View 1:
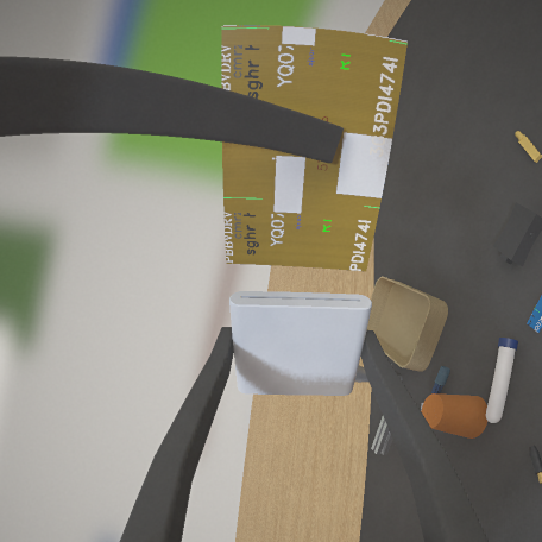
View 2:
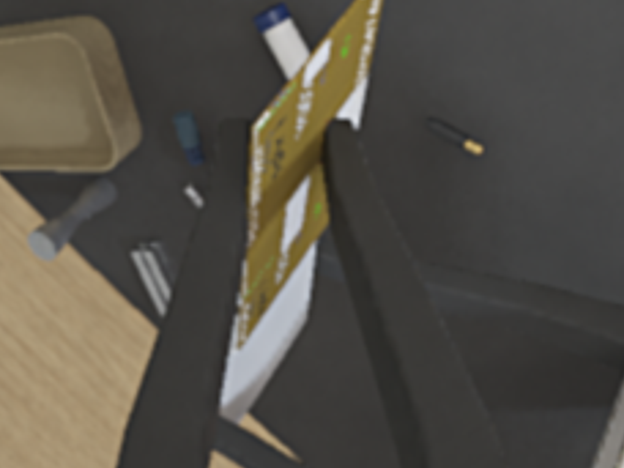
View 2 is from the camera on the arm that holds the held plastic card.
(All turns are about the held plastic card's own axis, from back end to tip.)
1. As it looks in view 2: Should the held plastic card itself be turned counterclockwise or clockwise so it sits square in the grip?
counterclockwise
